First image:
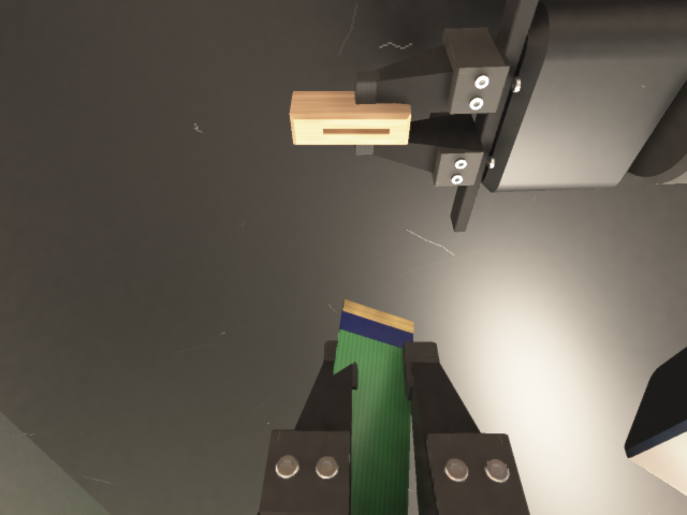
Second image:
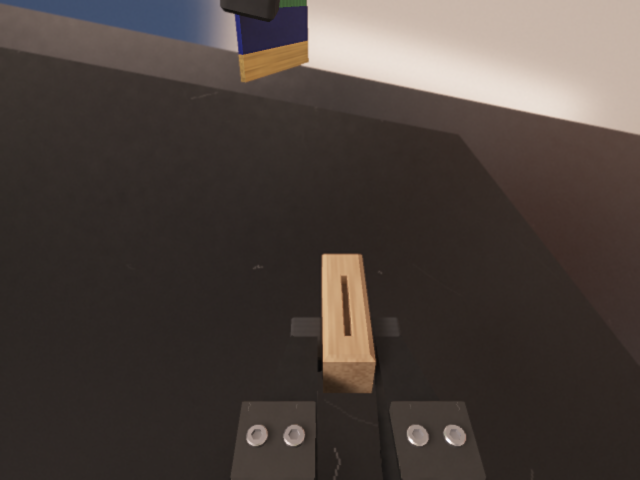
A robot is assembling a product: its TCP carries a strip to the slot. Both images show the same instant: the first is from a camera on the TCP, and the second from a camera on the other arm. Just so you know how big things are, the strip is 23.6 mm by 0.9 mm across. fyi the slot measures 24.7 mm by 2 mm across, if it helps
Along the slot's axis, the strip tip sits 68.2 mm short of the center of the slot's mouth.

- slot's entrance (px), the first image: (356,131)
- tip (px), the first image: (379,311)
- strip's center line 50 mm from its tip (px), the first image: (363,495)
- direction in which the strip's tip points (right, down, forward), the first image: [0.12, -0.79, 0.60]
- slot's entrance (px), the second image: (346,302)
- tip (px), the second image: (279,70)
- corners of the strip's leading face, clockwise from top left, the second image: (241,81), (304,62), (308,62), (246,82)
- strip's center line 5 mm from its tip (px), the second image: (277,40)
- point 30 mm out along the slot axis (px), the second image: (350,220)
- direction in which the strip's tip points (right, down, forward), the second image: [0.00, 0.85, 0.52]
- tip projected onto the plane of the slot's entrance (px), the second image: (293,321)
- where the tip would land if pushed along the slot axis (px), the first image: (374,163)

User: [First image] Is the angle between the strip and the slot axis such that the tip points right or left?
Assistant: right

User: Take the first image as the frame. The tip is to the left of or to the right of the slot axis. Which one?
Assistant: right

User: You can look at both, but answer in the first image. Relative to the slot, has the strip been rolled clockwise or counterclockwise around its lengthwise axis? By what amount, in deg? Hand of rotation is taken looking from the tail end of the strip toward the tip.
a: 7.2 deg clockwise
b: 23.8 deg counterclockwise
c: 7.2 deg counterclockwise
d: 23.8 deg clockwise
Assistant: d

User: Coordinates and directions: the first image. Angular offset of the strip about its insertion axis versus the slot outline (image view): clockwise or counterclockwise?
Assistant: clockwise

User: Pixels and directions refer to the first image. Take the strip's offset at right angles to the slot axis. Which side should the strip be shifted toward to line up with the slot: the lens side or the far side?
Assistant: the lens side

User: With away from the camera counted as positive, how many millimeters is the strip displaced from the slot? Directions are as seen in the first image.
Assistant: 15.6 mm

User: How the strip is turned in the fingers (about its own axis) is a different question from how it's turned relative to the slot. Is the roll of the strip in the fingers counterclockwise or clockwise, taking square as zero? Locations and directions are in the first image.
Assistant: clockwise

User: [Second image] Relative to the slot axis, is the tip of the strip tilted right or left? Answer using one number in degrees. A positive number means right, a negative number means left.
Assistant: +0.2
